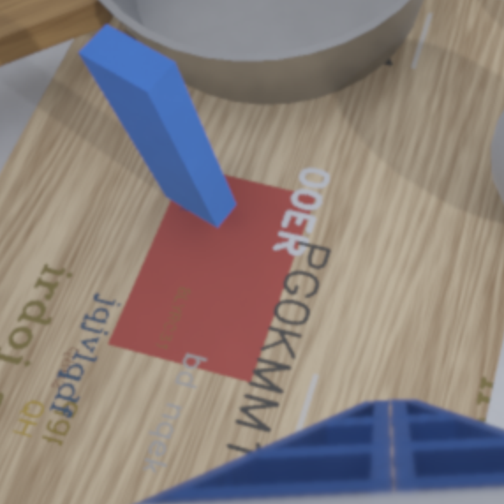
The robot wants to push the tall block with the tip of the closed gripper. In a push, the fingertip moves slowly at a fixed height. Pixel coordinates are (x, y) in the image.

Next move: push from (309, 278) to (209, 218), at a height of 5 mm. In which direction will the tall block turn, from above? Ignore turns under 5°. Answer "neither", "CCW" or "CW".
CW
